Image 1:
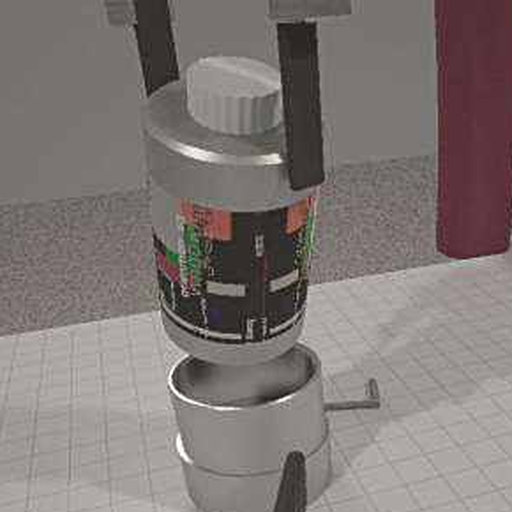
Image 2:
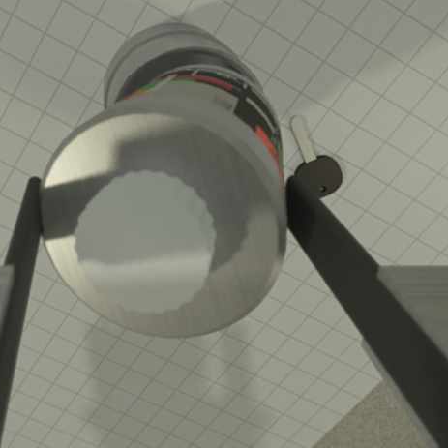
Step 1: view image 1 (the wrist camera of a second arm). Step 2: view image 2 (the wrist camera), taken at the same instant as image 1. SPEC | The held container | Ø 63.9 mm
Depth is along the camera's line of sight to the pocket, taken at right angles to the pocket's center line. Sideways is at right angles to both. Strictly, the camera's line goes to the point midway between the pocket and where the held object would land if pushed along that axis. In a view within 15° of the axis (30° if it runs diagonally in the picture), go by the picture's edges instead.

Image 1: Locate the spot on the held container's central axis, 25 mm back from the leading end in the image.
[234, 274]

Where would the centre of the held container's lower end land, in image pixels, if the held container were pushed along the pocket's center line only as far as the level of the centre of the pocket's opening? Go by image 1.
[241, 370]

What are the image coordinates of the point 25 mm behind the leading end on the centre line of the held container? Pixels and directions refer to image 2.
[190, 157]

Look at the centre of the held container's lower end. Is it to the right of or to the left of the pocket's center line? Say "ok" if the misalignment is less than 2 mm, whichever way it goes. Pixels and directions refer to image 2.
ok

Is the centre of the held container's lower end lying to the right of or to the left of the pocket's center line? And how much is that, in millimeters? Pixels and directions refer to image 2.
Right, 1 mm

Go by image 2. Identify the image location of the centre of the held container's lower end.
[199, 141]

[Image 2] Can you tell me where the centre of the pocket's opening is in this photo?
[188, 126]

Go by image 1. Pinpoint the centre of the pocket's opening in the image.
[245, 368]

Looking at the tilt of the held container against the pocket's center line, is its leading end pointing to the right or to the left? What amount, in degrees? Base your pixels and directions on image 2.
Right, 13°

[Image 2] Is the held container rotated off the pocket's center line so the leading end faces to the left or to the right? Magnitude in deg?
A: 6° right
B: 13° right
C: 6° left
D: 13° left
B

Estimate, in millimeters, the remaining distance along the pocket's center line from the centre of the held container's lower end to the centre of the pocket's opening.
27 mm

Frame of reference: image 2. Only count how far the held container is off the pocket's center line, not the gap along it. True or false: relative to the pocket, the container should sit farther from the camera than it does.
True

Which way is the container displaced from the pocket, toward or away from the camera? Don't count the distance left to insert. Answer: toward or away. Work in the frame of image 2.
toward

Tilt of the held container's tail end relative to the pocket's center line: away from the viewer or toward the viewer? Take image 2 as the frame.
Toward

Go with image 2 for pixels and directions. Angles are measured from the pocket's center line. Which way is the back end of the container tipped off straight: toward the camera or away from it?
The back end is tipped toward the camera.

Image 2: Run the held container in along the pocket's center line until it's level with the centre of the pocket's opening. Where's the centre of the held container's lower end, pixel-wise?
[188, 121]

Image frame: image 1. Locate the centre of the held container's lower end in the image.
[233, 318]

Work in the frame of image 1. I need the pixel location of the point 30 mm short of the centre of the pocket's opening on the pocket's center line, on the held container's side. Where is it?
[237, 310]

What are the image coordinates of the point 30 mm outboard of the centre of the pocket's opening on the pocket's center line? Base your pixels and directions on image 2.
[200, 149]
